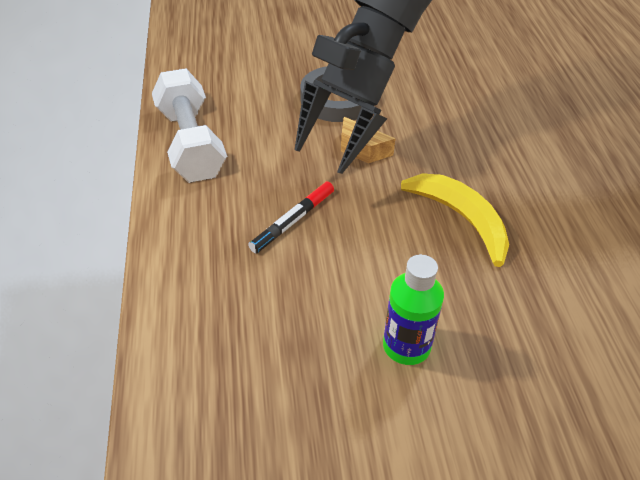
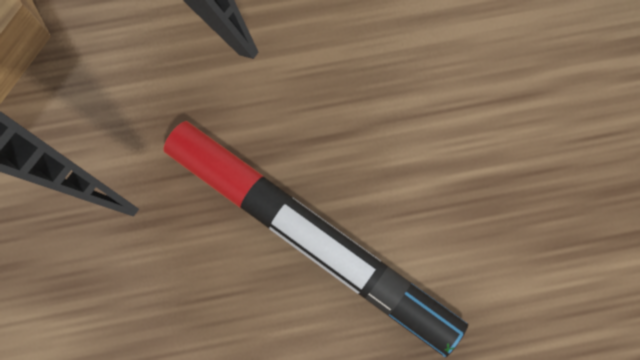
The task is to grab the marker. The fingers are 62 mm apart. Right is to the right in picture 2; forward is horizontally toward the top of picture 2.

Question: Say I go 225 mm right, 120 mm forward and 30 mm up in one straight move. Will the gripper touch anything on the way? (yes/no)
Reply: yes
